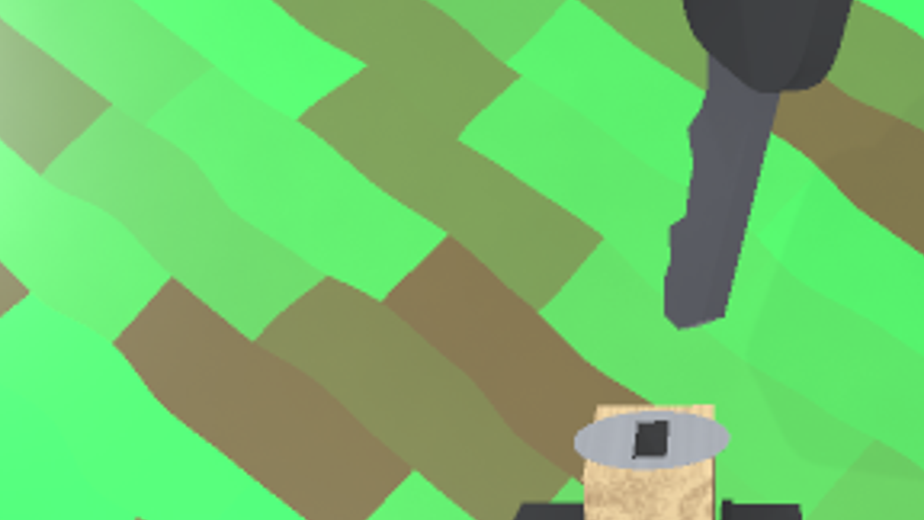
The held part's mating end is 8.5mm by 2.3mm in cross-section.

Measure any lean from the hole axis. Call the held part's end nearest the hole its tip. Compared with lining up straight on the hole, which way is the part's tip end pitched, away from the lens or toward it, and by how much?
Away from the lens, 16°
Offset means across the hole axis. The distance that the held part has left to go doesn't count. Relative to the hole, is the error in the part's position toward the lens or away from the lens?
Toward the lens
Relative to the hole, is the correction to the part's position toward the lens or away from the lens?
Away from the lens
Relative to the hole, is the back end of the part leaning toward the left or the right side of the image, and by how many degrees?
Toward the right side, 12 degrees
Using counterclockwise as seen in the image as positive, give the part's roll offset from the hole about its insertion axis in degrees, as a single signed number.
34
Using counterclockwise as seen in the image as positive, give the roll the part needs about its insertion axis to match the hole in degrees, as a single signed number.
-34
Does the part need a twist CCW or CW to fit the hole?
It needs a 34° twist CW.
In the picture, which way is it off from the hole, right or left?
right
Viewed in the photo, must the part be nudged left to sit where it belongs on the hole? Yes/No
Yes
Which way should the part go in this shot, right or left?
It should go left.
